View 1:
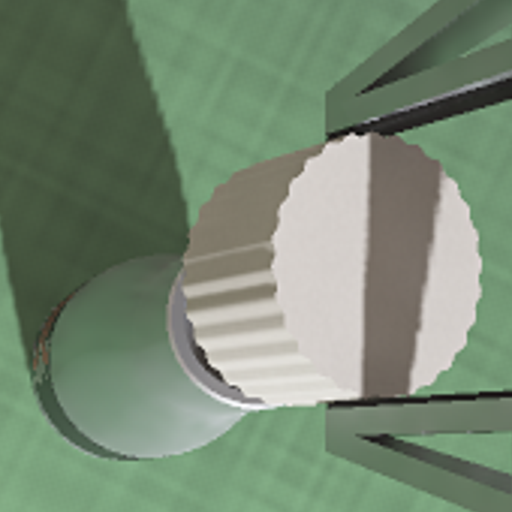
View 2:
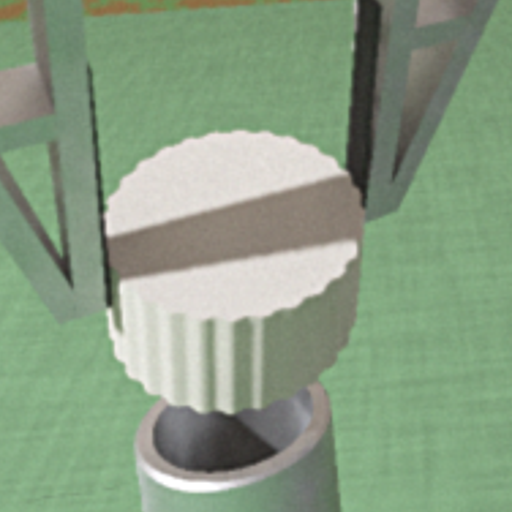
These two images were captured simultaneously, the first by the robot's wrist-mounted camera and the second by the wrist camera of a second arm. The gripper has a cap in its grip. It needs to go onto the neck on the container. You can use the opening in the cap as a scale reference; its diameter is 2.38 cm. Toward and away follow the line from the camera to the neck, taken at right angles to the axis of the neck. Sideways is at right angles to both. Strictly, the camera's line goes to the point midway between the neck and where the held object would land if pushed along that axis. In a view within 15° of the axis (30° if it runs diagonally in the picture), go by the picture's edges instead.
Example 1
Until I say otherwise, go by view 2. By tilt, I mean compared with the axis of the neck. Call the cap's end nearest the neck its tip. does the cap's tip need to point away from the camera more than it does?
no
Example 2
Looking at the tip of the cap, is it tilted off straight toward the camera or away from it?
Away
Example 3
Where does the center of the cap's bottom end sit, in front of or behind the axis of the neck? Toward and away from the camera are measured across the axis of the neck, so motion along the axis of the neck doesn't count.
Behind
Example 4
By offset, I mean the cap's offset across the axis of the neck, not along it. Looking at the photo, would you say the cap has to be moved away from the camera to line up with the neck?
No
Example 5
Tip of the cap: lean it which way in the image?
Right
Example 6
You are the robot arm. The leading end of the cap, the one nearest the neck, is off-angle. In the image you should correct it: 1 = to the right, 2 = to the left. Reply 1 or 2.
1
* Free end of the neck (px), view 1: [259, 317]
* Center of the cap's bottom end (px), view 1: [284, 283]
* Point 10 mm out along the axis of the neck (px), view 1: [287, 306]
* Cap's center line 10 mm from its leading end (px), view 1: [347, 272]
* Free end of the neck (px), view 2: [234, 417]
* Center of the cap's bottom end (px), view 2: [236, 306]
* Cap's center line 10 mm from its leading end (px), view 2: [236, 245]
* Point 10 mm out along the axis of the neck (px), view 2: [224, 342]
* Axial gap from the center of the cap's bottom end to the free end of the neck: 13 mm
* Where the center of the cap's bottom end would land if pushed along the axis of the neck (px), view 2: [248, 403]
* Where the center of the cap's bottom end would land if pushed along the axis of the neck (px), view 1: [246, 299]
